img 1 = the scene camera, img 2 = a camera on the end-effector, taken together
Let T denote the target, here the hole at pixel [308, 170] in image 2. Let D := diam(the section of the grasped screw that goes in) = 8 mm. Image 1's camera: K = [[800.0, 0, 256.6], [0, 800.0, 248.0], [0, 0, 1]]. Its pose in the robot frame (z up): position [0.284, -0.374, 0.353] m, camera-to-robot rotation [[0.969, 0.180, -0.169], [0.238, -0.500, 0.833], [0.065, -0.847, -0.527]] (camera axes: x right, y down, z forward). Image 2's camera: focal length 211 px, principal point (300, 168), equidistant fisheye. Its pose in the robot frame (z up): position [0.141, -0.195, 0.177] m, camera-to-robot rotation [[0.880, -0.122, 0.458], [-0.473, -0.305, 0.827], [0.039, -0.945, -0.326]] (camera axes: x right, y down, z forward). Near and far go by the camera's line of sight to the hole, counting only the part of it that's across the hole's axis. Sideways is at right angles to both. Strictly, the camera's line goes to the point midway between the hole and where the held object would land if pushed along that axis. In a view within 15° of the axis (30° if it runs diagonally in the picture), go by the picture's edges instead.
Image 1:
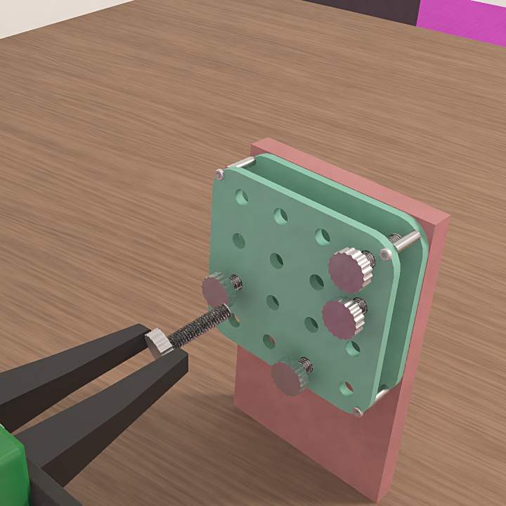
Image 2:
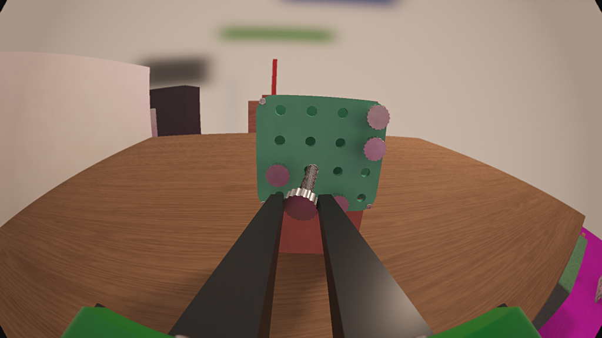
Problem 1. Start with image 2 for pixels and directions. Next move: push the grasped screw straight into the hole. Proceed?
No. Swing the grasped screw's rear end 15 degrees right and 13 degrees closer to the camera, pivoting on its tip. Move the grasped screw 3.2 mm left and 13.2 mm farther from the camera. Then guide it straight in.
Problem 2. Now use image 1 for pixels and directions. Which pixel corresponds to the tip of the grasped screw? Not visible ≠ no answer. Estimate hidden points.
(227, 309)
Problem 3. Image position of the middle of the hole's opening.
(272, 302)
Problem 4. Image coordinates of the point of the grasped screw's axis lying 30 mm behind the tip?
(172, 342)
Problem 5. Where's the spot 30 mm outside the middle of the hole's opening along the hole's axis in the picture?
(231, 327)
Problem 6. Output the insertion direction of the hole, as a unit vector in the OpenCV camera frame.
[0.67, -0.36, 0.65]
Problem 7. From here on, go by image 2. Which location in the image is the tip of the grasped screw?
(312, 168)
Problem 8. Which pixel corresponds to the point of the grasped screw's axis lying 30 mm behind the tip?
(303, 197)
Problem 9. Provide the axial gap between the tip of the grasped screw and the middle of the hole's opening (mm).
34.7 mm
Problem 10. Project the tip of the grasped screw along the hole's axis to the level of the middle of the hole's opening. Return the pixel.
(310, 155)
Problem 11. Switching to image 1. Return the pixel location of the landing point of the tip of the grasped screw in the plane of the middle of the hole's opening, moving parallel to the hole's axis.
(275, 281)
